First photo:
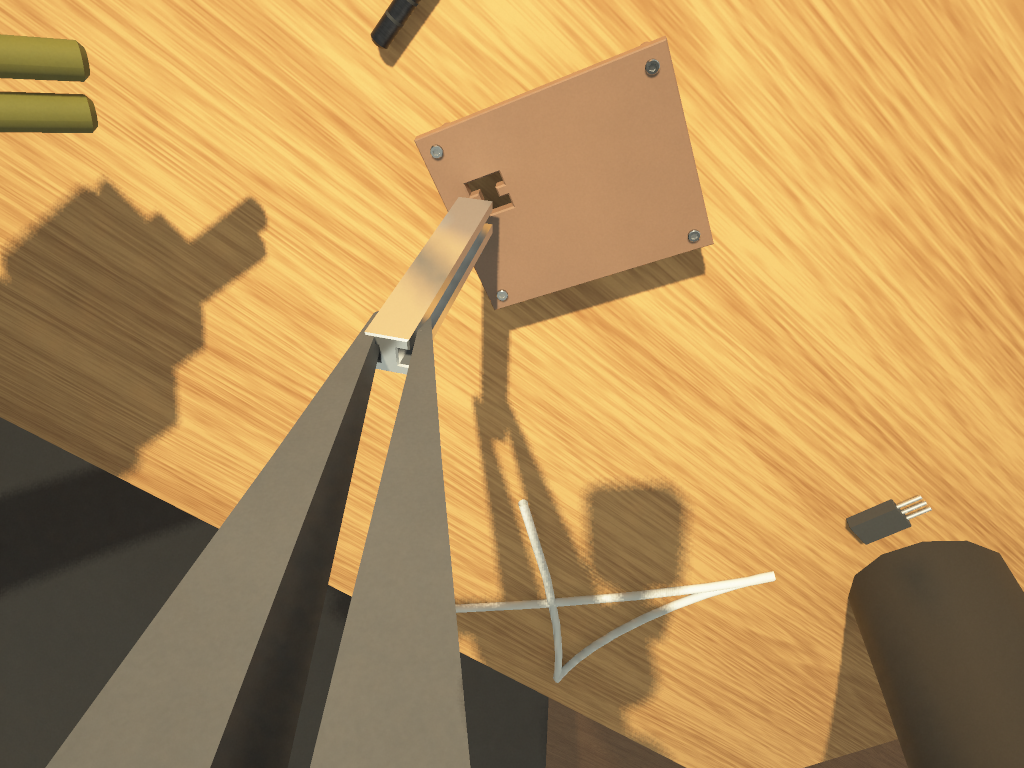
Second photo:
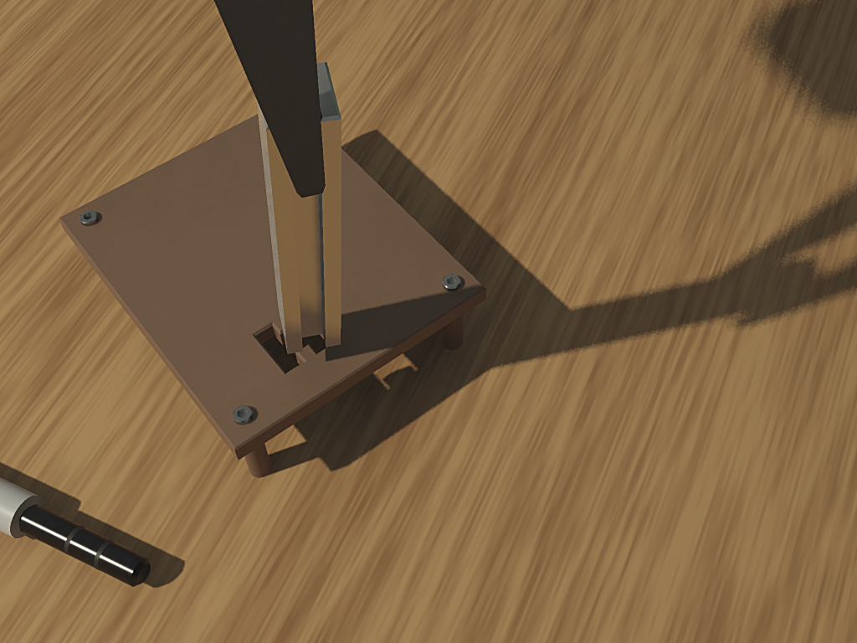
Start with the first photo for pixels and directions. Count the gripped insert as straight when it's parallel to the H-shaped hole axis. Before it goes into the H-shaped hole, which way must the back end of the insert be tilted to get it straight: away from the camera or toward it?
The back end must be tilted 6° toward the camera.
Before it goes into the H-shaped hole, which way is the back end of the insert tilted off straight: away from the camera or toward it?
The back end is tilted 6° away from the camera.
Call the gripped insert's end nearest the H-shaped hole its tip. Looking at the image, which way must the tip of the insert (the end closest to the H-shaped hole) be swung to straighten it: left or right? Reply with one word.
left
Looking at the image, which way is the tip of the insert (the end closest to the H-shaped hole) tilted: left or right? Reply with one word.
right
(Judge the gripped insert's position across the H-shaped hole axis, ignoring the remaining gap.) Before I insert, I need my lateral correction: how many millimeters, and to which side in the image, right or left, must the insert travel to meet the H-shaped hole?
2.1 mm, right
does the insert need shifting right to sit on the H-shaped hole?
yes
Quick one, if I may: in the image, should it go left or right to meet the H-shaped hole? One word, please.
right
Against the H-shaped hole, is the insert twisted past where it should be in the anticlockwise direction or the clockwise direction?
clockwise
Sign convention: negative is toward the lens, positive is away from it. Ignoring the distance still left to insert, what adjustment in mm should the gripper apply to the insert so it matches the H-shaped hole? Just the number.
-4.3
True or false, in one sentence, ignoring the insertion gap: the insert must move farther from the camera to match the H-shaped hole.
False, it must not move farther from the camera.
